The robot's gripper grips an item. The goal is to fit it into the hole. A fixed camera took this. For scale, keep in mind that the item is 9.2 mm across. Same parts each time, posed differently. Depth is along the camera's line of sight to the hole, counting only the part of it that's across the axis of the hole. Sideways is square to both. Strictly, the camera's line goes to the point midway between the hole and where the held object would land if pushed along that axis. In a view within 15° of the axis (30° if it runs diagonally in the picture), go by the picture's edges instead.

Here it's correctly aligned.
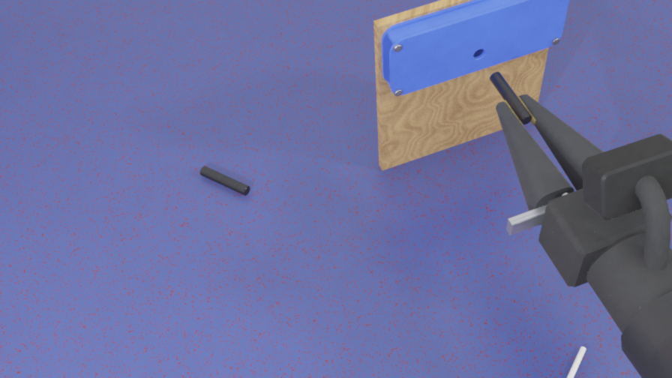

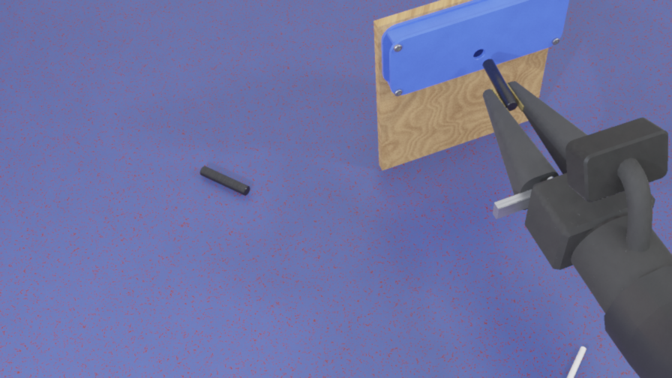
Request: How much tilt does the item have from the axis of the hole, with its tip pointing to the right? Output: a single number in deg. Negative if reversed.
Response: 4.9
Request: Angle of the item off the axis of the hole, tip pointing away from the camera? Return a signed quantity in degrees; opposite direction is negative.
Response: 4.8
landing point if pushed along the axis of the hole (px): (481, 53)
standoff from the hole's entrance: 11 mm

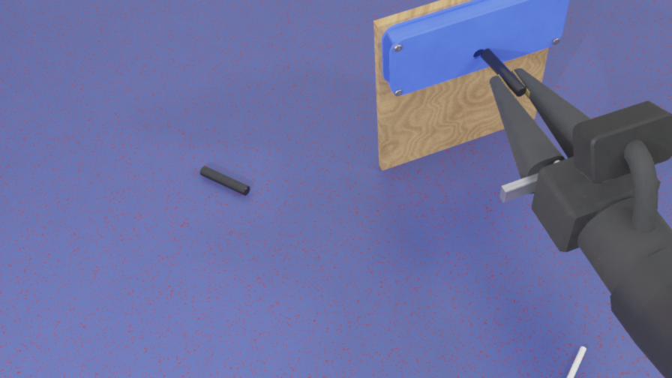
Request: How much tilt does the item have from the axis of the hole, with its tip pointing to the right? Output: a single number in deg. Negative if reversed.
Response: -5.5
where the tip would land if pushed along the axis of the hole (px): (484, 52)
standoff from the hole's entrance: 1 mm

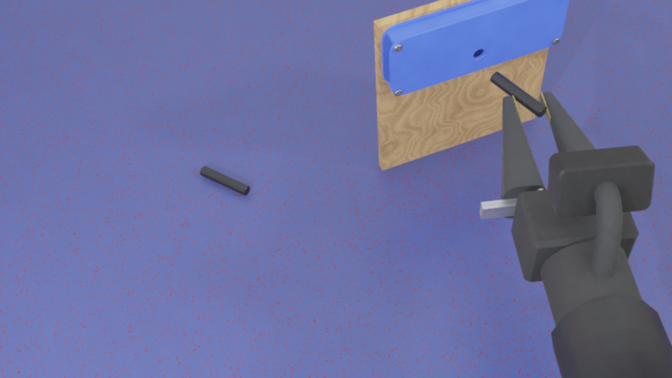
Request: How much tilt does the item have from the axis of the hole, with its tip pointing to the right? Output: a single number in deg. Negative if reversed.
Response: -15.8
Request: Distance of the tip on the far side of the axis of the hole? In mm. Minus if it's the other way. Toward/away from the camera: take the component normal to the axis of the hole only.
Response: 2
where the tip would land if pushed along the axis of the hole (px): (479, 56)
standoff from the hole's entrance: 24 mm

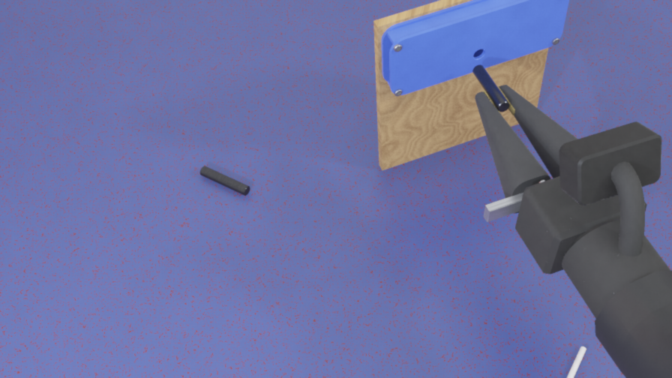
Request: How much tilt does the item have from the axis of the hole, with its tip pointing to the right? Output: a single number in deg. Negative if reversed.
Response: 0.4
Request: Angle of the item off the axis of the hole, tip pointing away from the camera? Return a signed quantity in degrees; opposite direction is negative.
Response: 10.0
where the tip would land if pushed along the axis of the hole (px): (470, 58)
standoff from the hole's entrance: 13 mm

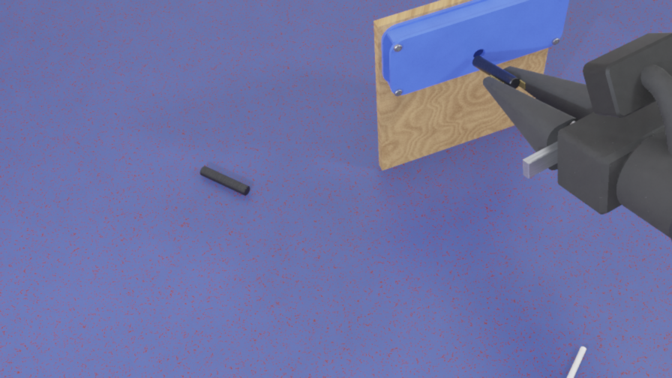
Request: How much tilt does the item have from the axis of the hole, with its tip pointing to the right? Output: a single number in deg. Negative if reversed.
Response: -14.9
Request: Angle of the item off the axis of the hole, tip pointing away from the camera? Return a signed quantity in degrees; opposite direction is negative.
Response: 13.4
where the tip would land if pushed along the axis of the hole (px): (473, 56)
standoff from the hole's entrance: 5 mm

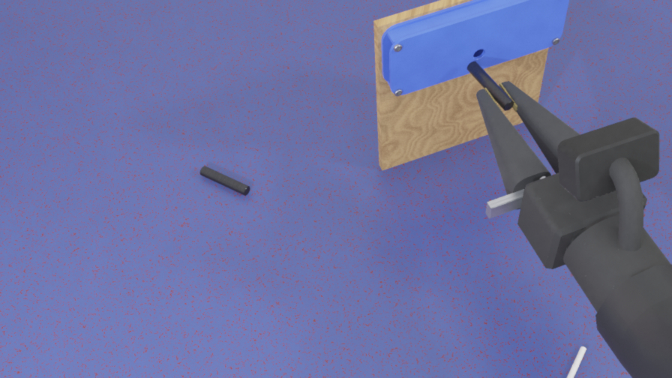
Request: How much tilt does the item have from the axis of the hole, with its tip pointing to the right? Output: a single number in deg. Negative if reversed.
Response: -6.3
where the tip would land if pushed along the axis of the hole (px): (466, 58)
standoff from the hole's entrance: 8 mm

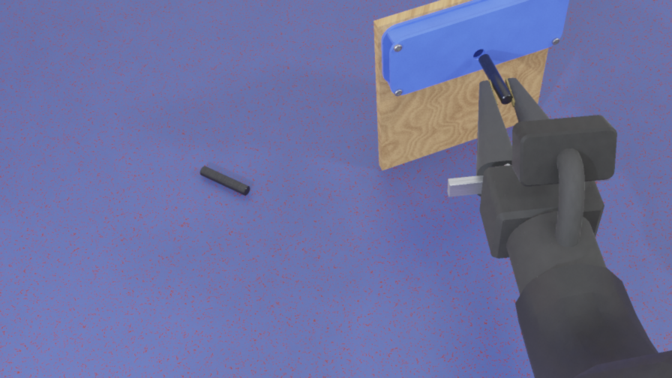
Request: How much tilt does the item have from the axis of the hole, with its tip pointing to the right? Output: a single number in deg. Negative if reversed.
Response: 4.5
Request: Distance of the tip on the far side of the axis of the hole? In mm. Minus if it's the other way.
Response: -1
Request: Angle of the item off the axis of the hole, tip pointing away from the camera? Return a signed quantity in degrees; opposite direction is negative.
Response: 7.1
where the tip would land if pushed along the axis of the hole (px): (479, 52)
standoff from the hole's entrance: 7 mm
